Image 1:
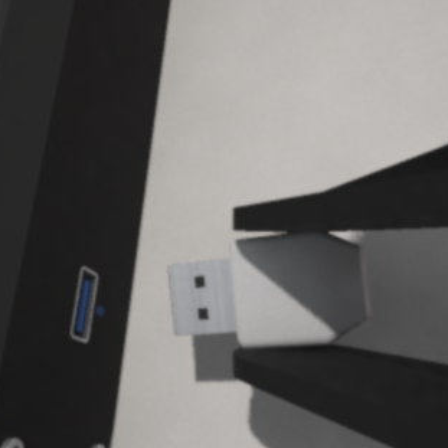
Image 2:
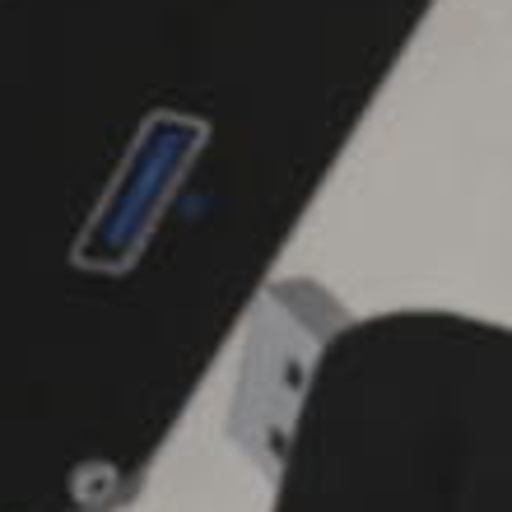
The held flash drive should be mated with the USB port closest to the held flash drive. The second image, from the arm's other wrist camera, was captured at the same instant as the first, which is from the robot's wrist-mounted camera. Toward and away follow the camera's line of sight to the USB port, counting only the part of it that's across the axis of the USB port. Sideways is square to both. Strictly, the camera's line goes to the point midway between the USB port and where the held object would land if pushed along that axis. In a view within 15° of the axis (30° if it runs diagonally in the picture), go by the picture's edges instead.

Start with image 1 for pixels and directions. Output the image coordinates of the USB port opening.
(84, 304)

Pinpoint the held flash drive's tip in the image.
(176, 299)

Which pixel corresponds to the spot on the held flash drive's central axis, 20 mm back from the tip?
(289, 289)

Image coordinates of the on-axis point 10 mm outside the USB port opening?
(133, 303)

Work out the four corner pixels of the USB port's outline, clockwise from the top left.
(82, 268), (96, 276), (86, 340), (71, 334)

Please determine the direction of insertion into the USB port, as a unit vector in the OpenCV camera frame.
[-0.95, 0.04, 0.32]

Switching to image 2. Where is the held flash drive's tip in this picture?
(266, 353)

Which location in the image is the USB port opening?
(139, 193)

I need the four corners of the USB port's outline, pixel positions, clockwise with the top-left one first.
(154, 115), (205, 128), (124, 267), (74, 259)

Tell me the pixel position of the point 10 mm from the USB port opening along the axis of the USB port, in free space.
(212, 275)

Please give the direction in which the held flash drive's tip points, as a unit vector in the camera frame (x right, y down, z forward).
[-0.60, -0.58, 0.56]

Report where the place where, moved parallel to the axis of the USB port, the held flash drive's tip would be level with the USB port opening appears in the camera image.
(118, 188)

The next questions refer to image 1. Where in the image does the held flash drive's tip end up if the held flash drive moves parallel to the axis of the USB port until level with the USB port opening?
(78, 301)

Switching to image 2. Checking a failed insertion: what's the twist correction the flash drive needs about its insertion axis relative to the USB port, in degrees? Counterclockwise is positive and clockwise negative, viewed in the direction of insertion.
-20°

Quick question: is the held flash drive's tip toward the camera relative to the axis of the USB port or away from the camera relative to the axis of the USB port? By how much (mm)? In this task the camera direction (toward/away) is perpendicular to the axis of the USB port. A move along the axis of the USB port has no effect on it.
1.8 mm toward

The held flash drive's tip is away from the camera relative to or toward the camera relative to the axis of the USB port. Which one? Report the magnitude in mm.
1.8 mm toward

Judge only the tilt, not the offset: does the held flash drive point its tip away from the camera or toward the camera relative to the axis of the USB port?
Away

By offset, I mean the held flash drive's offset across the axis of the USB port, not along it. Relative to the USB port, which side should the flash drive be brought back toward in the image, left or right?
Right

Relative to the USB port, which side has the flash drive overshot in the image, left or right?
Left
